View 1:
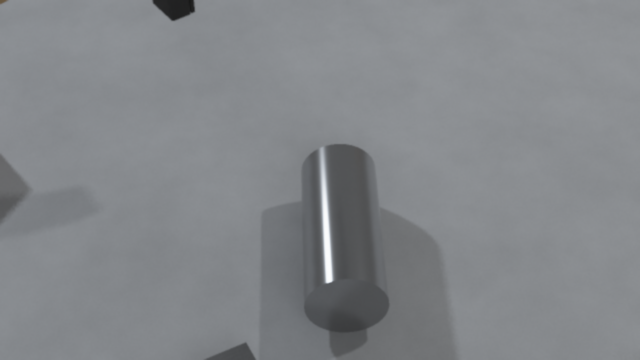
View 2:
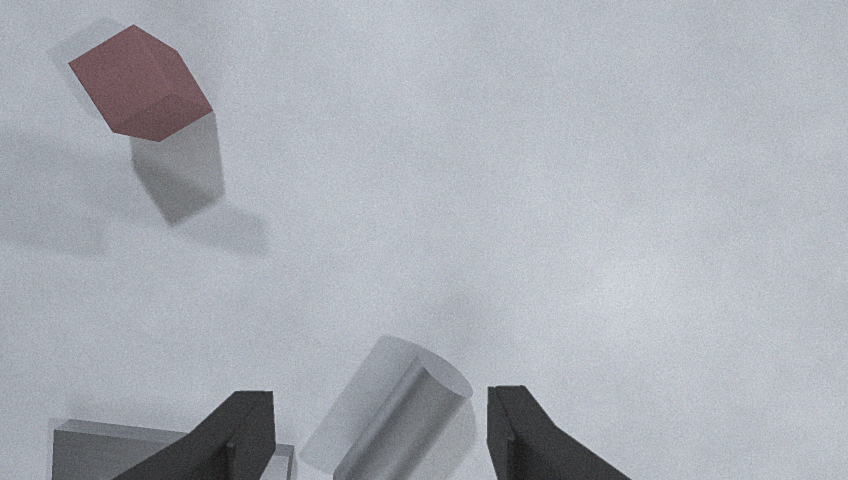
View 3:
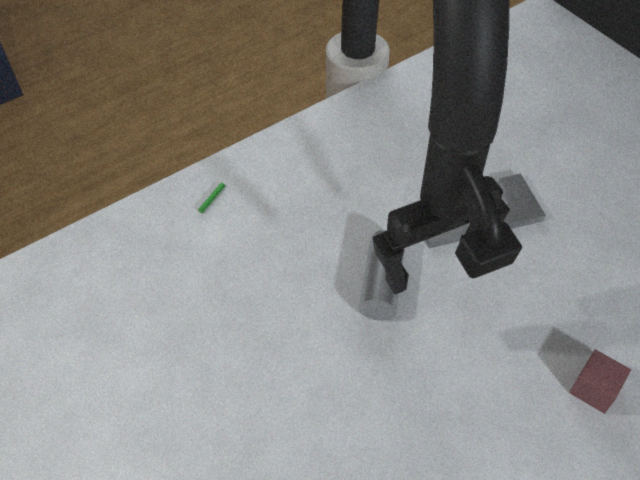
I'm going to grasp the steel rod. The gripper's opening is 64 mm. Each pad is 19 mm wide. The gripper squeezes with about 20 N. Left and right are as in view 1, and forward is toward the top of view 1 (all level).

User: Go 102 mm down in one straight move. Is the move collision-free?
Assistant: Yes.
